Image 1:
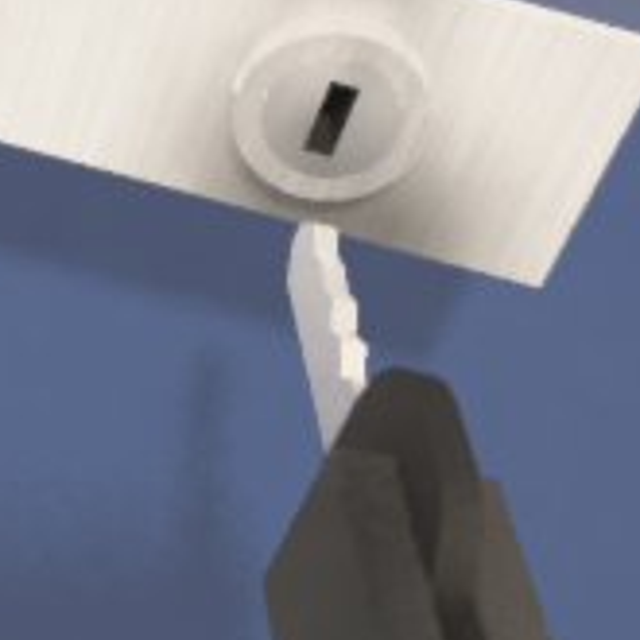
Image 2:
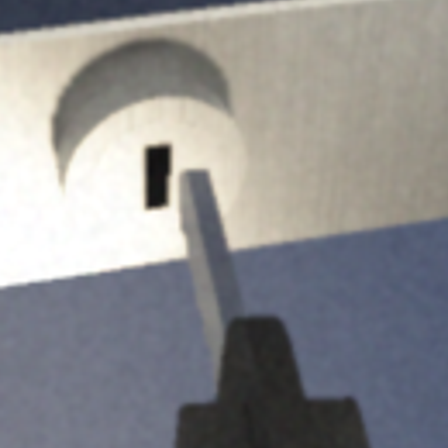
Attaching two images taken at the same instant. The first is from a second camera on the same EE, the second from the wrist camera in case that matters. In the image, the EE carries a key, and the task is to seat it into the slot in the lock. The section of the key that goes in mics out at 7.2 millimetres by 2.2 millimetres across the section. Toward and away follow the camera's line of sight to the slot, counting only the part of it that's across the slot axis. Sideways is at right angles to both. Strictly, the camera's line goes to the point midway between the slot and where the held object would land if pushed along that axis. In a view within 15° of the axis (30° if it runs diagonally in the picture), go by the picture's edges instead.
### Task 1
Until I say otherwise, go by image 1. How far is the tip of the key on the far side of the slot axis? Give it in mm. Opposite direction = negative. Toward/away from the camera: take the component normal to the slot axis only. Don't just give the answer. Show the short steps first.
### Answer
Image 1: tip at (307, 234), slot at (331, 119)
Image 2: tip at (189, 181), slot at (157, 177)
Let g be the gap along the axis, d the offset away from image 1's camera, and s the offset to the right in image 1
s ≈ -2.3 mm
In image 1 it looks 10.4 mm out along the axis: 0.53 g + 0.85 d + 0.01 s = 10.4
In image 2 it looks 1.6 mm out along the axis: 0.62 g - 0.78 d - 0.02 s = 1.6
Solving: g = 10.0 mm, d = 6.0 mm
So: 6.0
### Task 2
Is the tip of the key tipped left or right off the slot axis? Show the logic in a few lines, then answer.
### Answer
Tip at (307, 234)
20 mm back along its center line: (342, 375)
If it were straight, that would be at (309, 372)
The difference has a component of 33.4 px right
At about 12.16 px/mm, that's 33.4 / 12.16 = 2.7 mm
Its tail end leans asin(2.7 / 20) = 8° that way, so its tip points left
So: Left
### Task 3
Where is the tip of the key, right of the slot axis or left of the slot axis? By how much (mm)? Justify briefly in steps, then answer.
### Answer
Tip at (307, 234), slot at (331, 119)
Gap along the axis ≈ 10.1 mm
Pushed straight in, it lands at (307, 174)
Its miss has a component of 25.0 px left
Scale that way ≈ 10.66 px/mm
Offset = 25.0 / 10.66 = 2.3 mm
So: Left, 2.3 mm
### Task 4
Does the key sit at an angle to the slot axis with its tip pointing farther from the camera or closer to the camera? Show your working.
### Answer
Tip at (307, 234)
20 mm back along its center line: (342, 375)
If it were straight, that would be at (309, 372)
The difference has a component of 5.3 px farther from the camera
At about 9.24 px/mm, that's 5.3 / 9.24 = 0.6 mm
Its tail end leans asin(0.6 / 20) = 2° that way, so its tip points closer to the camera
So: Closer
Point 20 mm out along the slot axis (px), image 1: (334, 242)
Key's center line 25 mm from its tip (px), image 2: (232, 364)
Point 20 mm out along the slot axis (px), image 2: (216, 302)
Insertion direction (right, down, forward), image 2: [-0.15, -0.59, 0.80]
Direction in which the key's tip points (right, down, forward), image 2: [-0.01, -0.62, 0.79]
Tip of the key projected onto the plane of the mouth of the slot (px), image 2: (159, 121)
